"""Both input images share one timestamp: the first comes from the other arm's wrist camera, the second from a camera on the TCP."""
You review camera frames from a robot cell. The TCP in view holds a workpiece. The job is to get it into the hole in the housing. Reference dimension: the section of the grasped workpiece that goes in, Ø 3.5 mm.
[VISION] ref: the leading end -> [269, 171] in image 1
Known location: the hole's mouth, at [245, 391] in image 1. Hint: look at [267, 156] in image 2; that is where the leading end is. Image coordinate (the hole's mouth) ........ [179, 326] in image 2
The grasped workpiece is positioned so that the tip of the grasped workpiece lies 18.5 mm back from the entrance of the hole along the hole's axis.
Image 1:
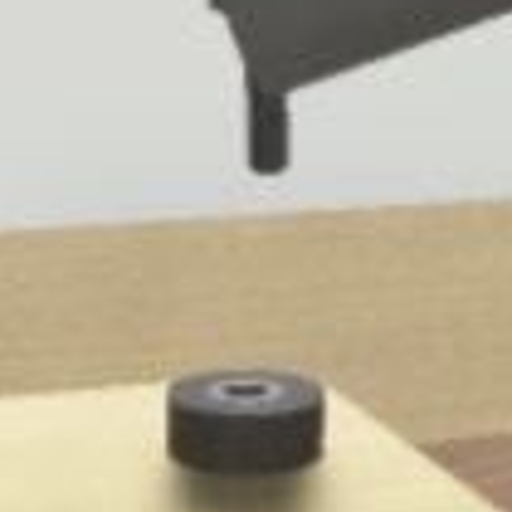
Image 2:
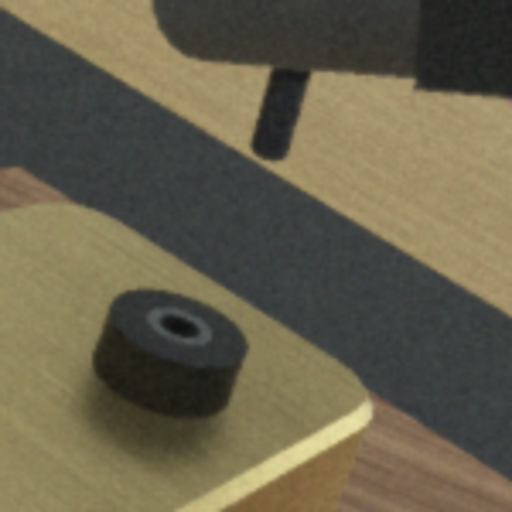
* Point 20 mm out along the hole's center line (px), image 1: [247, 156]
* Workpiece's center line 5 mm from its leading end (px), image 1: [267, 112]
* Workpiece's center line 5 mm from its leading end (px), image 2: [281, 104]
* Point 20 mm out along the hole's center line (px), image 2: [251, 130]
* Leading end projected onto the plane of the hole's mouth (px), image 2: [199, 336]
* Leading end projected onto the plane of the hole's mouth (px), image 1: [267, 387]
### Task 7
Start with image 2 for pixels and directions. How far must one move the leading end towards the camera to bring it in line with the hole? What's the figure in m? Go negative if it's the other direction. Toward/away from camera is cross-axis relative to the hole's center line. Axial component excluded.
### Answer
-0.0005
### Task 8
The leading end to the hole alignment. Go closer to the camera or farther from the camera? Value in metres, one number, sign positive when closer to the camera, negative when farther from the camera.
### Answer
-0.0005
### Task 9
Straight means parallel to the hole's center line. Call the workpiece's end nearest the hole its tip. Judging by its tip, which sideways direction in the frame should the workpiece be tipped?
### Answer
Left
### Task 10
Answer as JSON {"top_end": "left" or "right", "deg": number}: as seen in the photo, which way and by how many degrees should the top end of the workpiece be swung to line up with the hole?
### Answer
{"top_end": "right", "deg": 4}
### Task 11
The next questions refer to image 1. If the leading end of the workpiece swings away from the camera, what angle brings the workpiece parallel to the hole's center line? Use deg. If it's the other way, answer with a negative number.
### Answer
-4
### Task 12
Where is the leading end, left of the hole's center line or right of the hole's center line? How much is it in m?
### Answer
Right, 0.0018 m
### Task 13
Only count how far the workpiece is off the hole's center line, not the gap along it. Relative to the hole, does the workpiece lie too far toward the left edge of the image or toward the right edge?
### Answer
It lies too far toward the right edge.
